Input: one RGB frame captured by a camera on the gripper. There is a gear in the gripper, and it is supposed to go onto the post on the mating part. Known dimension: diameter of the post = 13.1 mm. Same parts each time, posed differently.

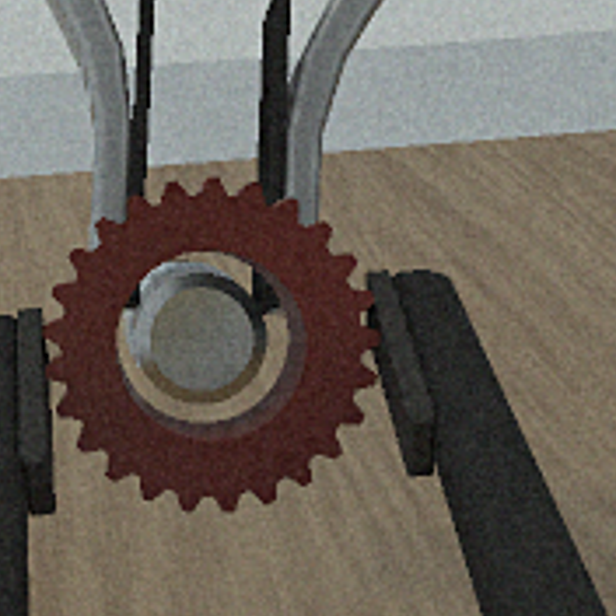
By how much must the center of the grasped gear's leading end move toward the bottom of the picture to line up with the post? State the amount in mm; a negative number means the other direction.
0.4
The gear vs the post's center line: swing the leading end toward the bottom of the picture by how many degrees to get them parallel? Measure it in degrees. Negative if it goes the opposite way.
0.0

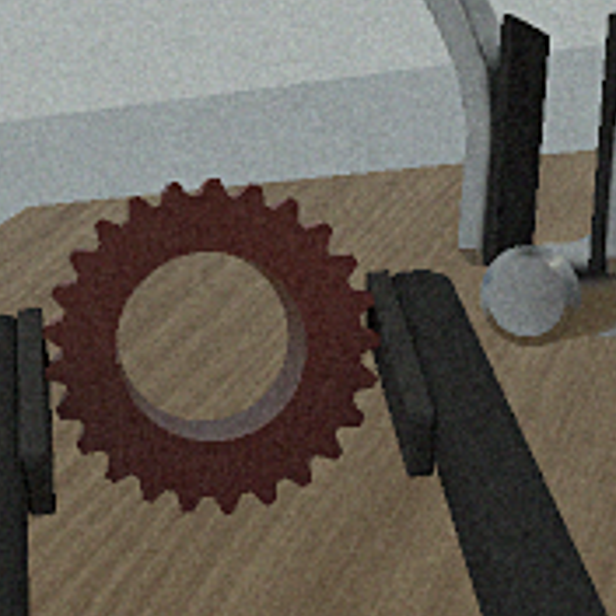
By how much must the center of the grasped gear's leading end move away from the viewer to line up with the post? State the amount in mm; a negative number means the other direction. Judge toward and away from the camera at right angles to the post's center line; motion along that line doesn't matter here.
-8.1
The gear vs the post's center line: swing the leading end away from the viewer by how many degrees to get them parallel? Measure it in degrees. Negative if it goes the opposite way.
-31.3

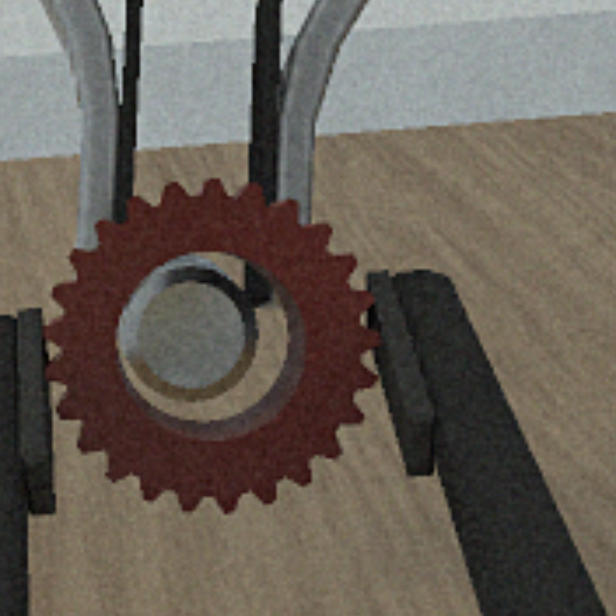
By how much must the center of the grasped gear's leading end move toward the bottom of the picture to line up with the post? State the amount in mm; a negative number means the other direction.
-0.1
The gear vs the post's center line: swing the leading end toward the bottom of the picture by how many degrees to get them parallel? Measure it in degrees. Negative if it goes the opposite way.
-0.1

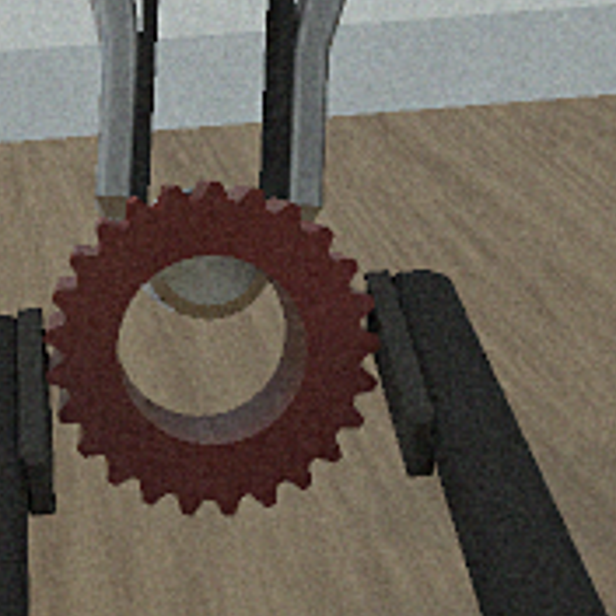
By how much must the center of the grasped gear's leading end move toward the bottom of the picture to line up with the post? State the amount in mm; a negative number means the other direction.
-7.3
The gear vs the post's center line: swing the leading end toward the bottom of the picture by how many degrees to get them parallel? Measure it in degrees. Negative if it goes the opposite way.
2.6

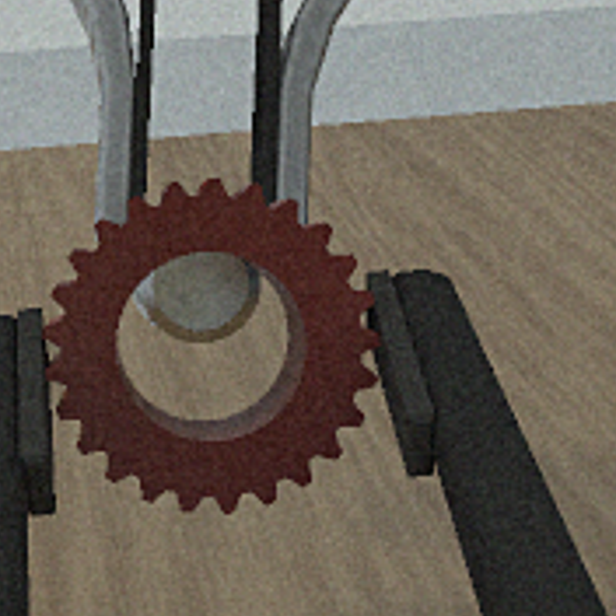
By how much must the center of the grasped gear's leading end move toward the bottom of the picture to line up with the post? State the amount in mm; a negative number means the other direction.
-4.6
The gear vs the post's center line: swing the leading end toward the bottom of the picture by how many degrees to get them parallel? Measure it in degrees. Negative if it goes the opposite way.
0.0

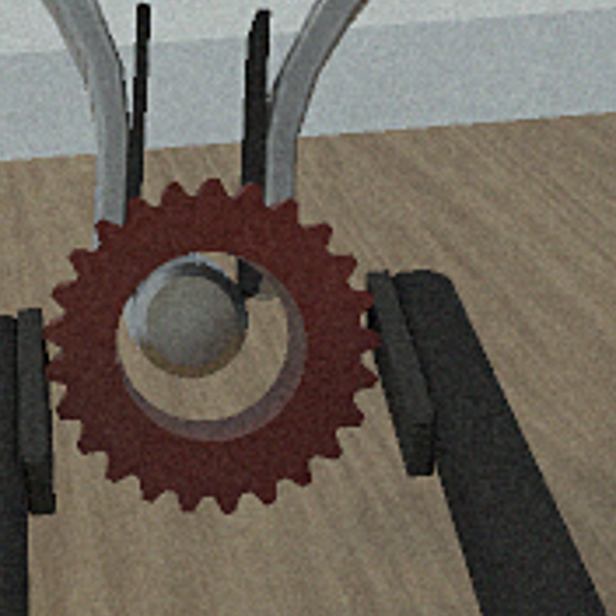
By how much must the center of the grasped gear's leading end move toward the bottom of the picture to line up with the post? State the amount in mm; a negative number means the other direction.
0.0
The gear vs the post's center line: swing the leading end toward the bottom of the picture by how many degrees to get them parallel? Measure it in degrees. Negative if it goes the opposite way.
0.0

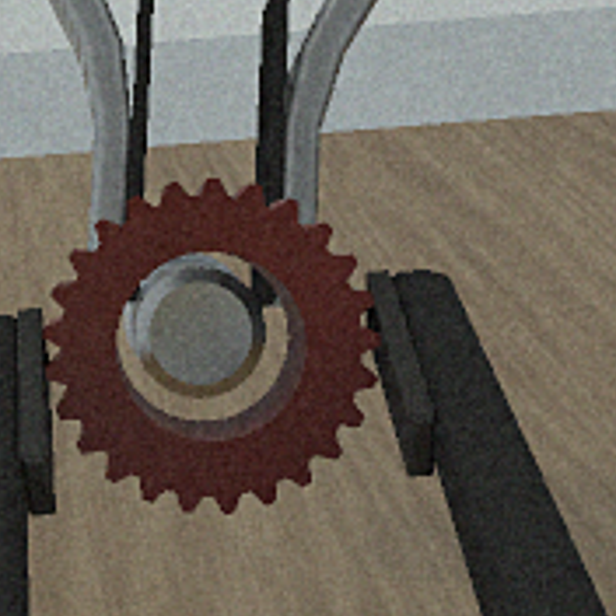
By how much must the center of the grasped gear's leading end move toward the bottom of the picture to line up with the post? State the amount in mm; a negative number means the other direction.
0.0
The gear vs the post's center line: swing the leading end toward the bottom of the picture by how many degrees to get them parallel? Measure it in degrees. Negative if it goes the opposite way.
0.0

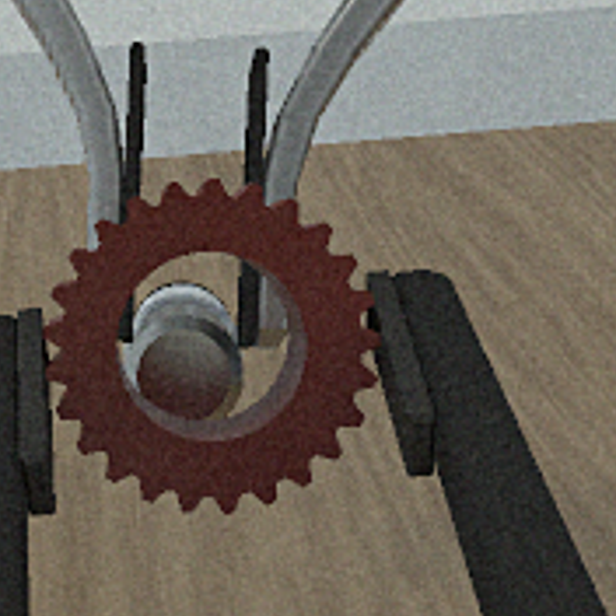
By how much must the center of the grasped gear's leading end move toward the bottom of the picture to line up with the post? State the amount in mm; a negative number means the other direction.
5.6
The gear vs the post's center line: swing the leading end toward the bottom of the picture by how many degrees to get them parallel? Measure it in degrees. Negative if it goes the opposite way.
-0.2
